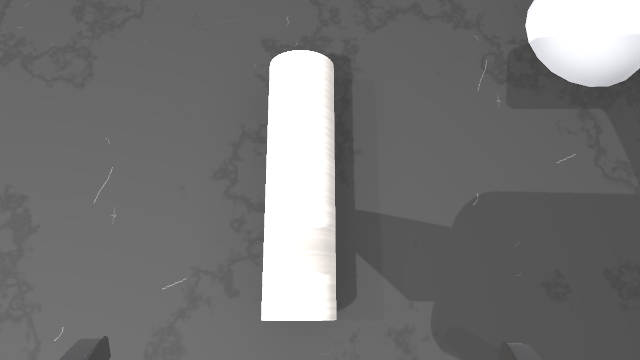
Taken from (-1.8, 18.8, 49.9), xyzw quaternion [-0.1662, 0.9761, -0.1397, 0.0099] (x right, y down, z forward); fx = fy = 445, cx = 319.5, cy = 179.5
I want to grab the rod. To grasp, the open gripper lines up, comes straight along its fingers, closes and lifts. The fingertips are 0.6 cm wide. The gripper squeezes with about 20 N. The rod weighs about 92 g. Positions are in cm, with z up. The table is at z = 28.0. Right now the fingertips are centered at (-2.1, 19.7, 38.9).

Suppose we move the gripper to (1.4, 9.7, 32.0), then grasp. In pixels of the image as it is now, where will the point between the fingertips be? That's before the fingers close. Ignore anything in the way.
(308, 81)

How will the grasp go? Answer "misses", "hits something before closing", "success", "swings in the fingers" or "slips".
misses

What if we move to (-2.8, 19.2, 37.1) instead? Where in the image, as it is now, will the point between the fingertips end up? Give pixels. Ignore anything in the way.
(337, 332)

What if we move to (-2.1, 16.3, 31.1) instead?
(334, 250)

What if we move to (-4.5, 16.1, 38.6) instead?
(444, 238)

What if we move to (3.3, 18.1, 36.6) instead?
(155, 227)

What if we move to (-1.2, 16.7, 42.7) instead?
(317, 171)

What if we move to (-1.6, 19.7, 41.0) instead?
(285, 350)

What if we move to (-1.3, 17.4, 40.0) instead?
(308, 234)
